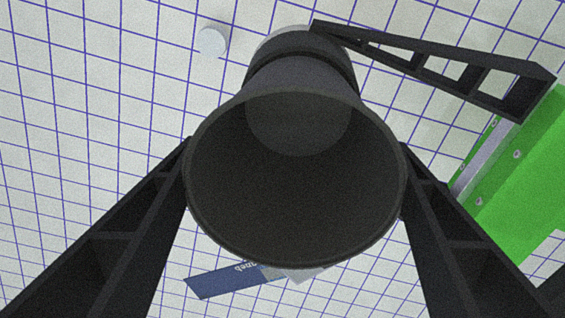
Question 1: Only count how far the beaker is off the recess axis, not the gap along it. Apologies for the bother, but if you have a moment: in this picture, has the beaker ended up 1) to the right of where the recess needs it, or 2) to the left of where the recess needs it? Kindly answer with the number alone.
2
